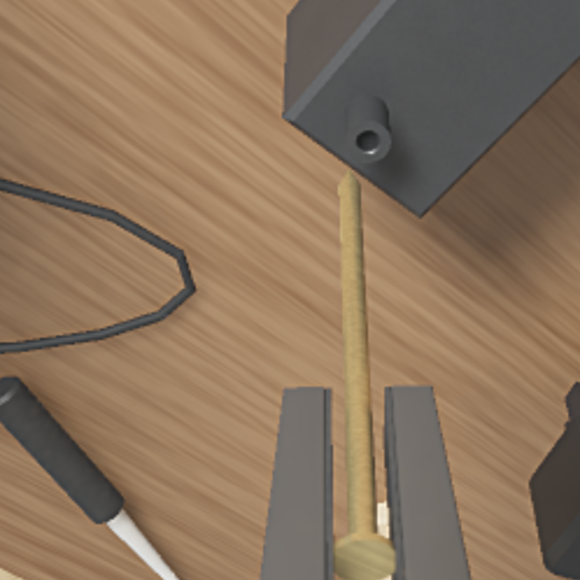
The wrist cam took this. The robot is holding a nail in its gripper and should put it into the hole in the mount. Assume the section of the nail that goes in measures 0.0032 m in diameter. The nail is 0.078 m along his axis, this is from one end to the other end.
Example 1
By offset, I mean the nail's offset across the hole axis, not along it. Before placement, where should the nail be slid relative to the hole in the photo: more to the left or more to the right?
It should be slid more to the right.

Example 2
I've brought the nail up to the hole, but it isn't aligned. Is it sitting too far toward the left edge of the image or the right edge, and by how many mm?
The left edge, 3.2 mm

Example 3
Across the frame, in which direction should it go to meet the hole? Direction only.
right

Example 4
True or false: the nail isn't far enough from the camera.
True

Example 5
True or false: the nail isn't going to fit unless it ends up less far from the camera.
False

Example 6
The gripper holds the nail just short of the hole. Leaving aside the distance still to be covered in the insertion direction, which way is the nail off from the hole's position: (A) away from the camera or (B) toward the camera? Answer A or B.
B
